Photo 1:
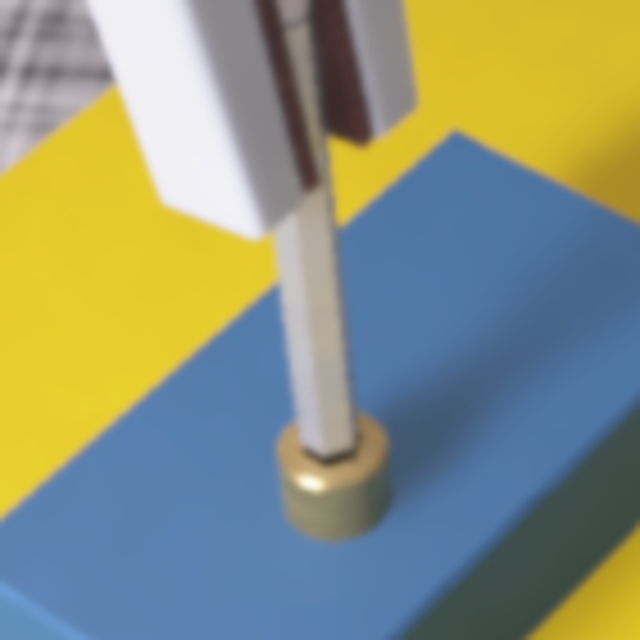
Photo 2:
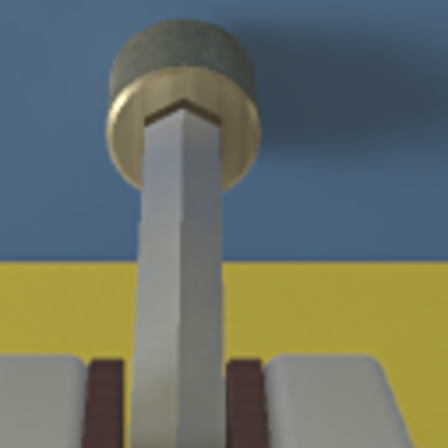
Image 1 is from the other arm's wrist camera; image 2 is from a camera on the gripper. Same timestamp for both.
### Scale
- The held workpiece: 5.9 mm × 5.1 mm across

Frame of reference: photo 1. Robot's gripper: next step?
It's lined up and straight, so push it straight in.
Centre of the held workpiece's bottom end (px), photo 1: (329, 435)
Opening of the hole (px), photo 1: (332, 444)
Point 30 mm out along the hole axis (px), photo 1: (308, 211)
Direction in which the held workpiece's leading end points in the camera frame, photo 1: [0.04, 0.61, 0.79]
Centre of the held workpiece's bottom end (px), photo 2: (182, 144)
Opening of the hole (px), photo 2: (183, 138)
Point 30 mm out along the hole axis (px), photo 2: (185, 393)
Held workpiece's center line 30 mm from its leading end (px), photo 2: (178, 401)
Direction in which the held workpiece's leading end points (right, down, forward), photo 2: [0.01, -0.47, 0.88]
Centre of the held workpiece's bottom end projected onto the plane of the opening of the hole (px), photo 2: (182, 136)
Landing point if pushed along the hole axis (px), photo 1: (330, 443)
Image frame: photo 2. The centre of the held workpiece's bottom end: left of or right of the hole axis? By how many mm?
0 mm
